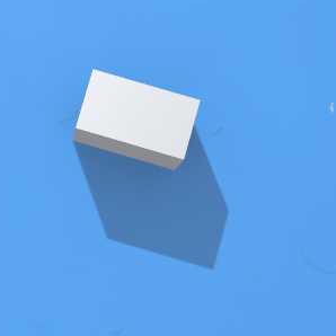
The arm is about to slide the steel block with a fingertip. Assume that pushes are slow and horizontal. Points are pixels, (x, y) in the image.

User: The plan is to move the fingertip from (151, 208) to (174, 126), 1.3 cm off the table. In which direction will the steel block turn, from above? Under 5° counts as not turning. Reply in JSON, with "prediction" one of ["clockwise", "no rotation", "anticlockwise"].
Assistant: {"prediction": "anticlockwise"}
